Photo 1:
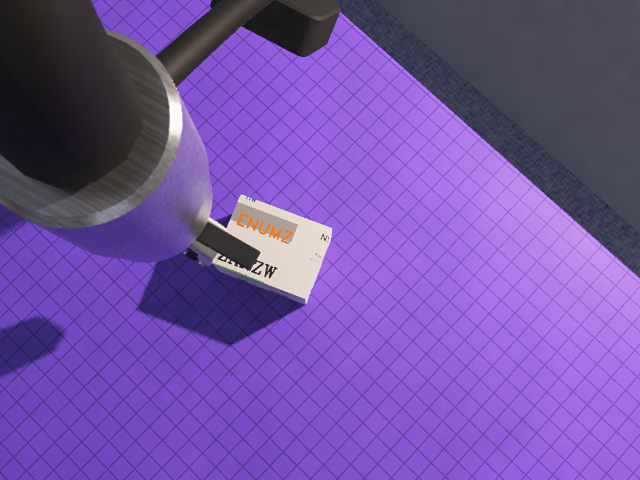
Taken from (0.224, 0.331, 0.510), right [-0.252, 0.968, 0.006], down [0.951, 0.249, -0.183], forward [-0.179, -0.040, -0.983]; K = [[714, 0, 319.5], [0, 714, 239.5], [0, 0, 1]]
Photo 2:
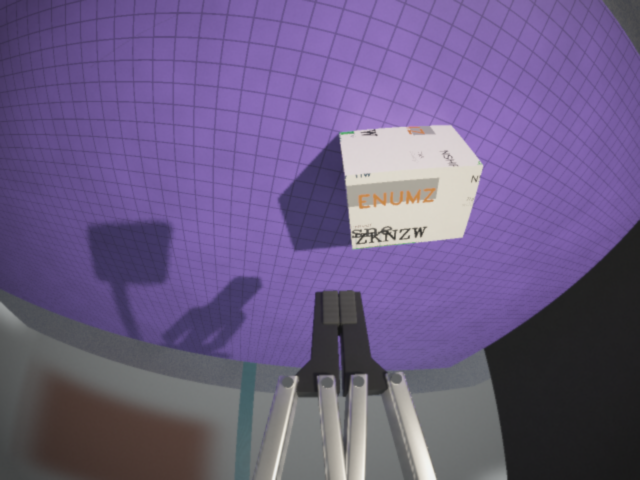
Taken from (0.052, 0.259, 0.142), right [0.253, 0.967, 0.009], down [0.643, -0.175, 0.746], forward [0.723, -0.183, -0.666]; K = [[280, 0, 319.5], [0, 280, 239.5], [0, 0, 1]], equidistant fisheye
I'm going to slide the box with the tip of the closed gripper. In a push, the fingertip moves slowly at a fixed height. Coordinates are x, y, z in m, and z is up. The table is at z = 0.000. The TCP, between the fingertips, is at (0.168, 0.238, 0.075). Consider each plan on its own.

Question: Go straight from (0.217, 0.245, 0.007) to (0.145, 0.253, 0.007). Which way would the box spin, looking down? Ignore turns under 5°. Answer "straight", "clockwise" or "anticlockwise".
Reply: clockwise

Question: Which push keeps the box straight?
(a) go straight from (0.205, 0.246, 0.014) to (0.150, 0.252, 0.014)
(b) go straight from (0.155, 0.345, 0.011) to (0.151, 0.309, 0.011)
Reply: (b)

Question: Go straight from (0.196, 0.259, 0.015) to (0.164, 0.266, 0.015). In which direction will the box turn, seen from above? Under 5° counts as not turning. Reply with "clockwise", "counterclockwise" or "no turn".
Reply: clockwise

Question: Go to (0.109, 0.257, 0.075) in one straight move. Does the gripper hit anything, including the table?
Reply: No.

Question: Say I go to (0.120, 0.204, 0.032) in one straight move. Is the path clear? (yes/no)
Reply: yes

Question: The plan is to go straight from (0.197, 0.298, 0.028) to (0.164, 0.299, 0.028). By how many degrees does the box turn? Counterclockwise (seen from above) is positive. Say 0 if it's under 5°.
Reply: 18

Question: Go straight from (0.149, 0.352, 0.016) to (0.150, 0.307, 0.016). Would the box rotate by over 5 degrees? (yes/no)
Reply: no

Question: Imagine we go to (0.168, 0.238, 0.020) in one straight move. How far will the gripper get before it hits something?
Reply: About 0.034 m
